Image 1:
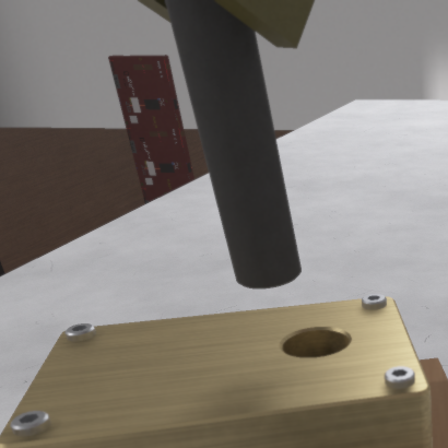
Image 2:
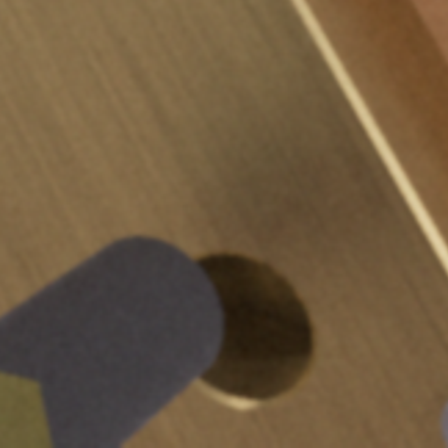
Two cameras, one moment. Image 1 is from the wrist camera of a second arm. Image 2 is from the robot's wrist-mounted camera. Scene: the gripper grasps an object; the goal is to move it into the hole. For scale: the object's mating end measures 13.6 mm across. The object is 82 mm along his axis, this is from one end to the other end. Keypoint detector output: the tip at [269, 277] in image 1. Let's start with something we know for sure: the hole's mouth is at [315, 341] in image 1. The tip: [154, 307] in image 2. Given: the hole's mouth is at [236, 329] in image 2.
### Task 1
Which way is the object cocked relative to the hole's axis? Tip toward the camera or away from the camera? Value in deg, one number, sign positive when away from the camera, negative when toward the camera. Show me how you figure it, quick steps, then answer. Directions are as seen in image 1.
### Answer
Tip at [269, 277]
30 mm back along its center line: [235, 124]
If it were straight, that would be at [243, 122]
The difference has a component of 0.5 px toward the camera
At about 0.86 px/mm, that's 0.5 / 0.86 = 0.6 mm
Its tail end leans asin(0.6 / 30) = 1° that way, so its tip points away from the camera
So: 1

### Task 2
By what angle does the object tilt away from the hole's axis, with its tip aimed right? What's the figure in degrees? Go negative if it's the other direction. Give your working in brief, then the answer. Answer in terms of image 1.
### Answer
Tip at [269, 277]
30 mm back along its center line: [235, 124]
If it were straight, that would be at [243, 122]
The difference has a component of 8.5 px left
At about 5.57 px/mm, that's 8.5 / 5.57 = 1.5 mm
Its tail end leans asin(1.5 / 30) = 3° that way, so its tip points right
So: 3

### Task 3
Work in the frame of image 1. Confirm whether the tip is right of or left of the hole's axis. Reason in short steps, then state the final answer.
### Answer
Tip at [269, 277], hole at [315, 341]
Gap along the axis ≈ 14.9 mm
Pushed straight in, it lands at [280, 341]
Its miss has a component of 34.7 px left
Scale that way ≈ 4.63 px/mm
Offset = 34.7 / 4.63 = 7.5 mm
So: Left
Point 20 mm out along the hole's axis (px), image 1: [303, 253]
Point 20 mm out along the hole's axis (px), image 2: [157, 416]
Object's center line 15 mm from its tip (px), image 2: [77, 367]
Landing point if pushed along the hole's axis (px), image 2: [213, 251]
